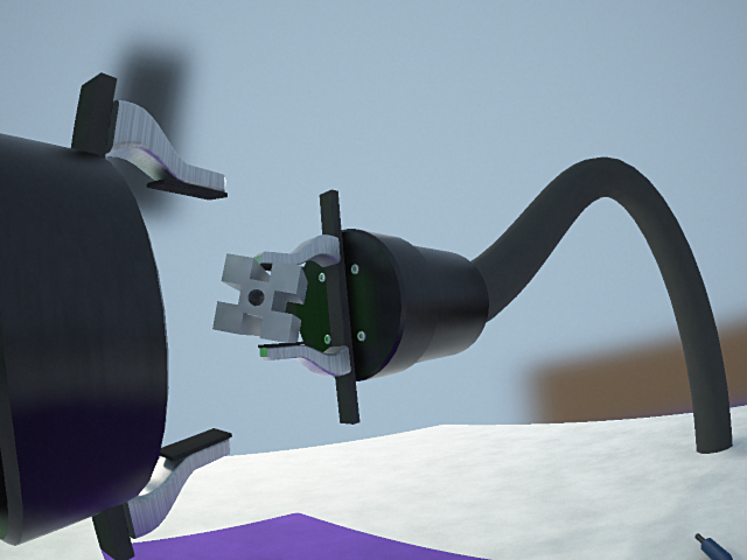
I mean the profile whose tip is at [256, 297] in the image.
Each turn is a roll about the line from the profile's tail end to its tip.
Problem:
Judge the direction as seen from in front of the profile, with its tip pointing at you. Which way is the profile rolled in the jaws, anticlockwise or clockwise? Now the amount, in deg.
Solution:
14.3° clockwise
